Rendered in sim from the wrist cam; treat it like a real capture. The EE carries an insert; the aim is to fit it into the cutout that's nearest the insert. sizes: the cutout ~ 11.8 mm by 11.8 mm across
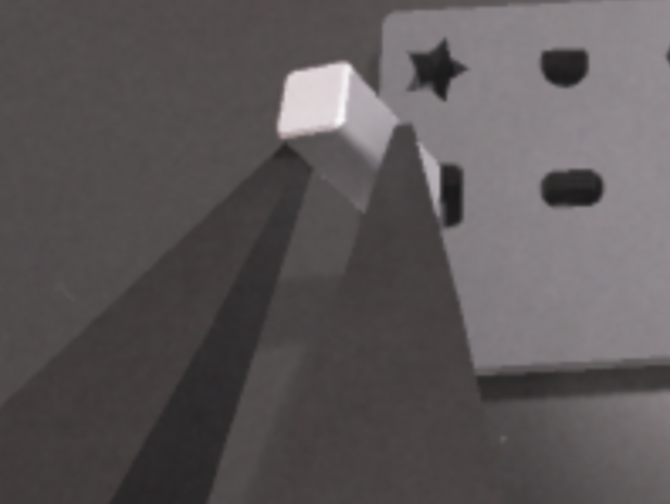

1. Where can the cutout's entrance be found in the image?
(432, 195)

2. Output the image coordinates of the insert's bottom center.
(412, 197)

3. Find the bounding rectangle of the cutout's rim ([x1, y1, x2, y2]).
[402, 164, 461, 229]

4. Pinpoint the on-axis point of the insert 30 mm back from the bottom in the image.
(335, 121)

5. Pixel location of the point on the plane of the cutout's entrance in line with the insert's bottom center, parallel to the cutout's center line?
(432, 230)

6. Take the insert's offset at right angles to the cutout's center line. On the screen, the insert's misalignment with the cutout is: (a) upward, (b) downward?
(b) downward

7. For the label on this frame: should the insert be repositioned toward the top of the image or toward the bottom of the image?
Top

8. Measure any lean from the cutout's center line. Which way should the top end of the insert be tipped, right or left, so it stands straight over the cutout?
It should be tipped right.

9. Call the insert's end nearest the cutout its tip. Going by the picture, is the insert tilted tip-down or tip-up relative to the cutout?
tip-down

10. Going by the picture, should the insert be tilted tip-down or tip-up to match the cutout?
tip-up
